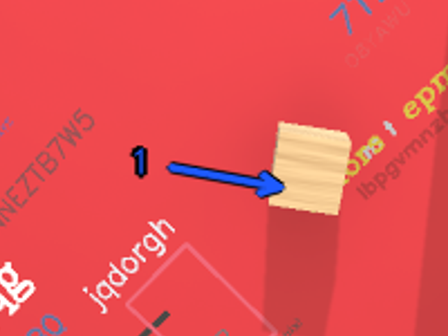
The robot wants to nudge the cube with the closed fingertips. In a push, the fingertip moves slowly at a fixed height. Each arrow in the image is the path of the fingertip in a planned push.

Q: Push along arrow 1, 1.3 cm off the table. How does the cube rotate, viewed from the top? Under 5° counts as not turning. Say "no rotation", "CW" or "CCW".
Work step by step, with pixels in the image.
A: The push goes from (171, 167) to (279, 187).
In the image, it goes mostly right.
The center of mass is at (307, 167).
The push's line passes below the center of mass.
Pushing right, below the center of mass, turns it counterclockwise.
Answer: CCW
